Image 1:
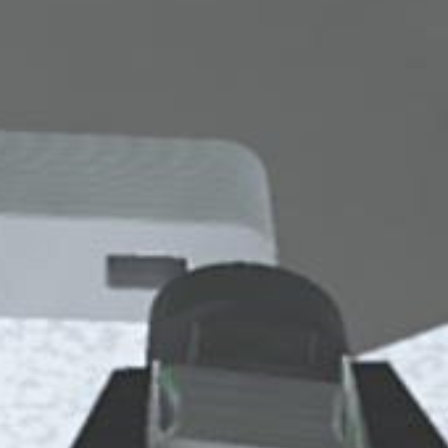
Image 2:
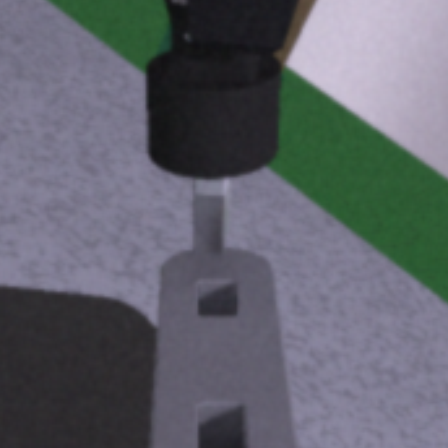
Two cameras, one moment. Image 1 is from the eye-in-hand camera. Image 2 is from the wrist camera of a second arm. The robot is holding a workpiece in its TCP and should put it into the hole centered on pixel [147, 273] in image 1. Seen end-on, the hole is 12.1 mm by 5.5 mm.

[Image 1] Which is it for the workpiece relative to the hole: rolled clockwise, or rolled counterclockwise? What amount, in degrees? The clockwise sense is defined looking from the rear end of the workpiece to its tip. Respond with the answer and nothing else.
Clockwise, 5.6°

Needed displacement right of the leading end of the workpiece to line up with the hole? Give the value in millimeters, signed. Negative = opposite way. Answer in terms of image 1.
-14.2

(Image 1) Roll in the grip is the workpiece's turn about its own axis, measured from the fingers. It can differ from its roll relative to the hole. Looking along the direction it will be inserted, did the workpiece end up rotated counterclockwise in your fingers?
No

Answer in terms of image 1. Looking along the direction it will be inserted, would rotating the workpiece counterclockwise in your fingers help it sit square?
Yes
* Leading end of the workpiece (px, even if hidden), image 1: [244, 281]
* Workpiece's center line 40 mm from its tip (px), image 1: [253, 429]
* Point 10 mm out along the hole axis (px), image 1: [144, 303]
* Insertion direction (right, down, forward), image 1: [-0.03, -0.52, 0.85]
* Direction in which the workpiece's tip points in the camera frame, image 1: [-0.03, -0.52, 0.85]
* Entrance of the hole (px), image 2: [217, 297]
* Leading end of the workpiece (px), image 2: [212, 240]
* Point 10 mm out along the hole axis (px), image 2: [218, 229]
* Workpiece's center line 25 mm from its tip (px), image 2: [213, 66]
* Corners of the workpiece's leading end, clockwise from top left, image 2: [201, 227], [228, 228], [223, 254], [194, 253]
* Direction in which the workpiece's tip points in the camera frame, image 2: [0.00, 0.82, 0.57]
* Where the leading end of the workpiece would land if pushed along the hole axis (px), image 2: [212, 258]
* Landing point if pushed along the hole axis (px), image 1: [243, 273]
